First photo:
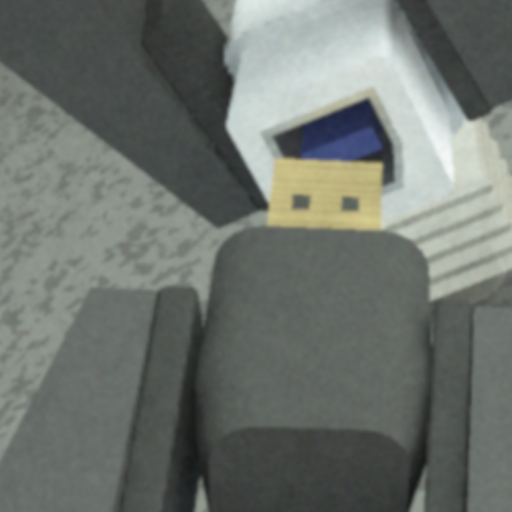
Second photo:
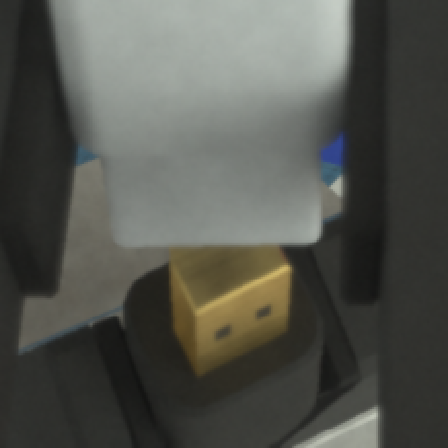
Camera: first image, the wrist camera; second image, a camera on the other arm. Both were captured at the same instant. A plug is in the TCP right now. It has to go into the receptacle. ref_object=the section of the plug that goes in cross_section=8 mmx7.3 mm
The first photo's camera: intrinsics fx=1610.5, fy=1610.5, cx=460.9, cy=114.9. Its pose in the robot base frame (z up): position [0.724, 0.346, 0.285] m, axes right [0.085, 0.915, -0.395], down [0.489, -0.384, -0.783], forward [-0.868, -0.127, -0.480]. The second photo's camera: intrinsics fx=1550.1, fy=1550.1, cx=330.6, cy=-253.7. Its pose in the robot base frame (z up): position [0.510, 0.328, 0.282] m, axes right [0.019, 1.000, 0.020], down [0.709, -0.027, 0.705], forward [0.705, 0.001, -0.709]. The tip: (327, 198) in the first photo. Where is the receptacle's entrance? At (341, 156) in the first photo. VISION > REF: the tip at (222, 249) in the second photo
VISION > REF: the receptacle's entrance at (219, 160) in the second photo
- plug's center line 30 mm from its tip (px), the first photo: (309, 486)
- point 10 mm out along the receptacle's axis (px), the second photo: (224, 234)
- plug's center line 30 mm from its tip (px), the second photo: (223, 400)
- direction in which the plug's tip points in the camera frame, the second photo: [0.05, -0.69, -0.72]
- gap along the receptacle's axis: 9.4 mm
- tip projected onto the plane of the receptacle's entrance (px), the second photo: (217, 178)
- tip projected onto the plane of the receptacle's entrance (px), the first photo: (331, 141)
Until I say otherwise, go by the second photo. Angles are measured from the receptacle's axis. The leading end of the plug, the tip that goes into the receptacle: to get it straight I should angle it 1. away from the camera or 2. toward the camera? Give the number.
1
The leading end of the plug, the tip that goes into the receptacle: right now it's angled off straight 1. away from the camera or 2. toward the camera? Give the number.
2
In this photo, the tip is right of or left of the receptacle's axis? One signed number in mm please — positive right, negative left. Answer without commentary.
-0.2
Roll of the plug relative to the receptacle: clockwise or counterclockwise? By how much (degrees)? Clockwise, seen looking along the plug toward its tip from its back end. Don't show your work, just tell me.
clockwise, 27.4 deg
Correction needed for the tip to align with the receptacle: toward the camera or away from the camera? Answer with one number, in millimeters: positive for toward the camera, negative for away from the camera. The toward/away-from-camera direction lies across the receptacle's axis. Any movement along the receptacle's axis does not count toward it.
-1.5
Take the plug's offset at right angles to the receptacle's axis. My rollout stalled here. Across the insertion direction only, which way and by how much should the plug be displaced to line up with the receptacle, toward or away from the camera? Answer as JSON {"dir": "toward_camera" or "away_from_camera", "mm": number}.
{"dir": "away_from_camera", "mm": 1.5}
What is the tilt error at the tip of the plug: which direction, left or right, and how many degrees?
Right, 1.6°
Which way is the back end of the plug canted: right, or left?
It's canted left.
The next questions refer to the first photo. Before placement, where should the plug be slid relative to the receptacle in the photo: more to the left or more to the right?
It should be slid more to the right.
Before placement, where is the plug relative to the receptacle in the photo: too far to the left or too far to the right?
It's too far to the left.
